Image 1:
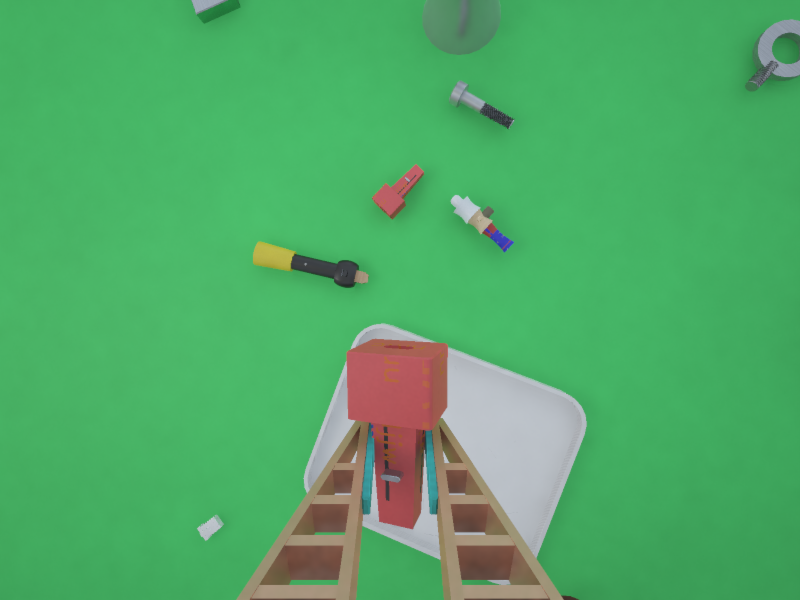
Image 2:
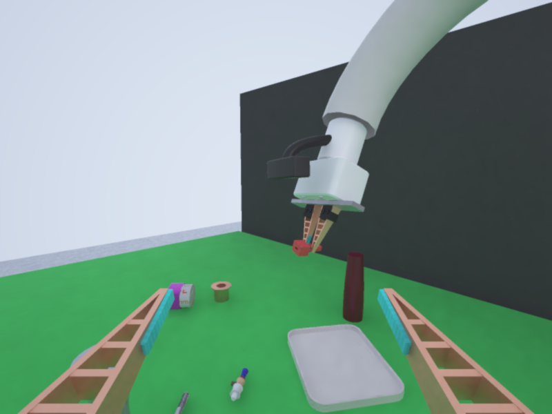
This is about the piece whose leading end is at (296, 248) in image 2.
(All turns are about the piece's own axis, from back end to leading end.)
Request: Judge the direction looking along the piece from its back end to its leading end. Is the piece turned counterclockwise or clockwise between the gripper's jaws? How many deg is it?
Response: 20° counterclockwise

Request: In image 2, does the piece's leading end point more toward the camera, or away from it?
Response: toward

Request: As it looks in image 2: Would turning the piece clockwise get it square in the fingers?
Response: no
